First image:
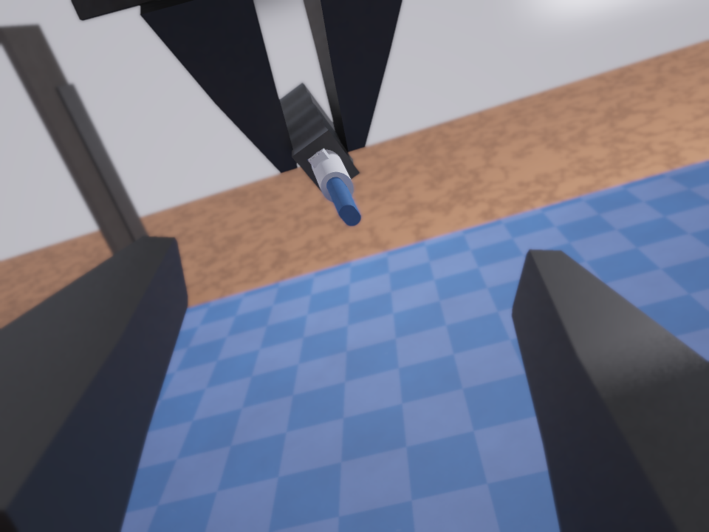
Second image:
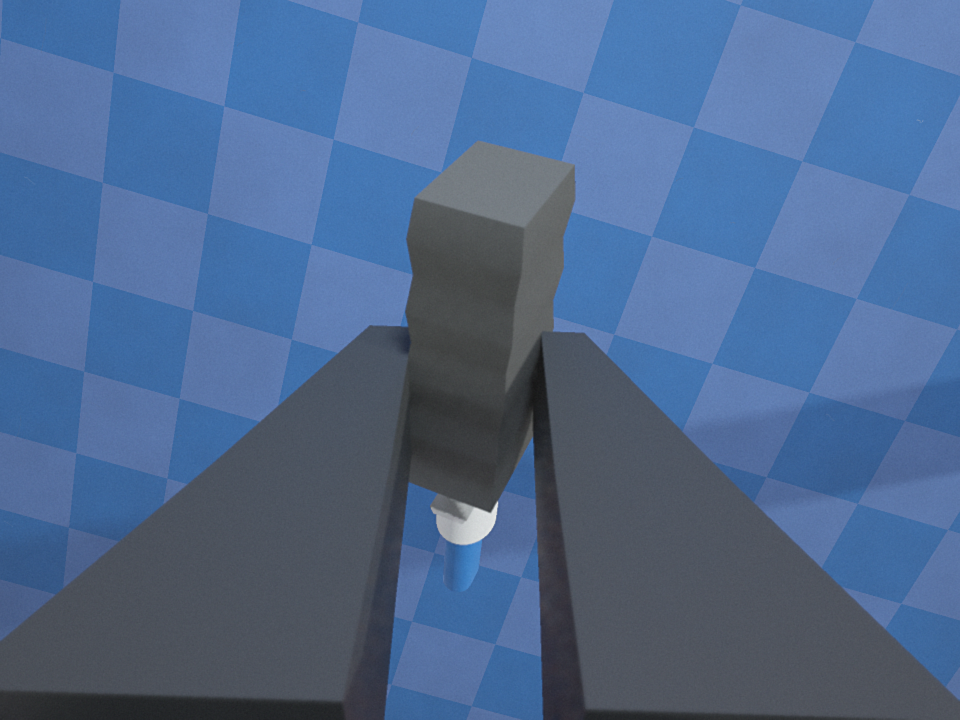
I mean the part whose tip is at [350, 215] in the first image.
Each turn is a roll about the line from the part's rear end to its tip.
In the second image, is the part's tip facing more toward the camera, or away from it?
away
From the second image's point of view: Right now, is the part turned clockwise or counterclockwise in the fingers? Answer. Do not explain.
clockwise
